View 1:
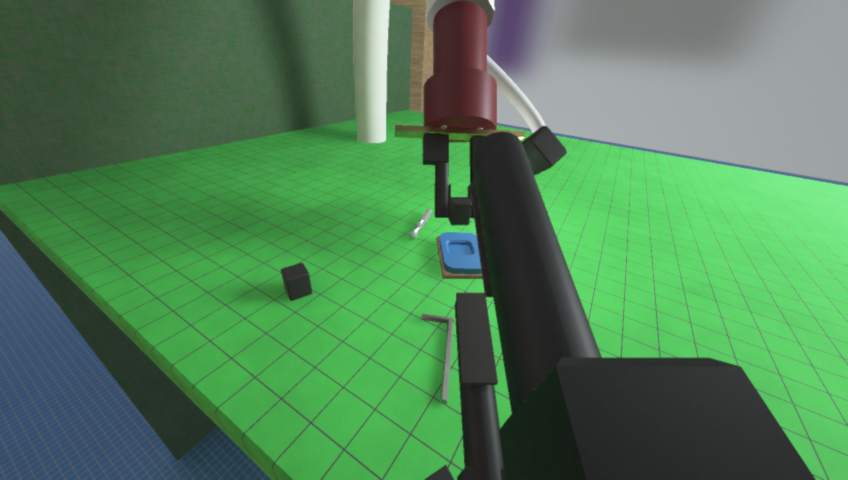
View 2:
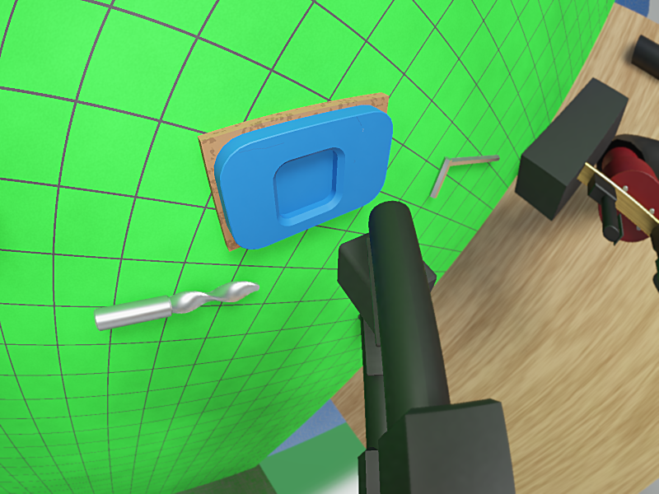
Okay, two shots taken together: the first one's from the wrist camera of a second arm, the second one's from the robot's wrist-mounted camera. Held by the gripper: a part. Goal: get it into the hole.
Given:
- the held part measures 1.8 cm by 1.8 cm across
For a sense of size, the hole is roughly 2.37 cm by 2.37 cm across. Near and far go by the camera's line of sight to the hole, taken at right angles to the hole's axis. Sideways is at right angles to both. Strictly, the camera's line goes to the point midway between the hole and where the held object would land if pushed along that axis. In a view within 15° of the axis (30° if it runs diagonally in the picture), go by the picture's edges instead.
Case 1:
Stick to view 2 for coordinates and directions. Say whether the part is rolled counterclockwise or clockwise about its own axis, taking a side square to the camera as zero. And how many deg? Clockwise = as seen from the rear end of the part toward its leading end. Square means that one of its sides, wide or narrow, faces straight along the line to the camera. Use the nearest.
clockwise, 28°
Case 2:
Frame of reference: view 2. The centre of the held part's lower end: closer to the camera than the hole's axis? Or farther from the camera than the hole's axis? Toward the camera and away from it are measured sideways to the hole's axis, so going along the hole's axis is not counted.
farther
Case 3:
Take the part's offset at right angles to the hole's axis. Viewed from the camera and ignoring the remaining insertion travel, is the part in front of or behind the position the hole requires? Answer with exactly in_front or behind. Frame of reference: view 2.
behind
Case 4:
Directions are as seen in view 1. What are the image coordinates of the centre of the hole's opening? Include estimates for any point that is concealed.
(460, 247)
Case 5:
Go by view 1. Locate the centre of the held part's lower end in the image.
(458, 221)
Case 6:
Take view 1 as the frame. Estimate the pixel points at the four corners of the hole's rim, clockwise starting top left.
(447, 240), (469, 241), (473, 253), (449, 253)
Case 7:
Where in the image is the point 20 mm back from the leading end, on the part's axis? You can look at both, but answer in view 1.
(460, 202)
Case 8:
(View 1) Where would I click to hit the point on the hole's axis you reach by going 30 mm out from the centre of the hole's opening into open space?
(463, 221)
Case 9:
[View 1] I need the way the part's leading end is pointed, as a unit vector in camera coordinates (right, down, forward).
[-0.05, 0.88, 0.47]
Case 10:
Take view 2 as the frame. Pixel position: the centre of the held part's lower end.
(362, 253)
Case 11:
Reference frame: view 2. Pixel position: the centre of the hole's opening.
(311, 188)
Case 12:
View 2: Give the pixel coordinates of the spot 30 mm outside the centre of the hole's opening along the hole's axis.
(363, 242)
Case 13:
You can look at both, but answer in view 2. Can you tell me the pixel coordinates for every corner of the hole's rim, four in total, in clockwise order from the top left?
(277, 169), (341, 149), (338, 203), (282, 225)
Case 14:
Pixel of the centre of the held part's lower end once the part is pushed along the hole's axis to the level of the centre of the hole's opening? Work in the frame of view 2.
(312, 199)
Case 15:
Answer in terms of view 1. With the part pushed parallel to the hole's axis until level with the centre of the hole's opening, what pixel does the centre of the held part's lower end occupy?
(455, 247)
